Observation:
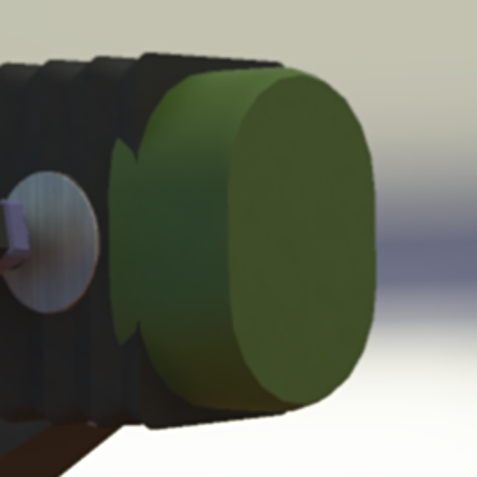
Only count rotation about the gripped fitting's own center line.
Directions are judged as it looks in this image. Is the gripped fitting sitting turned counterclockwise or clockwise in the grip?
Counterclockwise
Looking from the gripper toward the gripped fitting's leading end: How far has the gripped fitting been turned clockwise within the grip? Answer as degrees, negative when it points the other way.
5.0
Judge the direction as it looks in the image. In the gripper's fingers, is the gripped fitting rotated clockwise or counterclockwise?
Counterclockwise
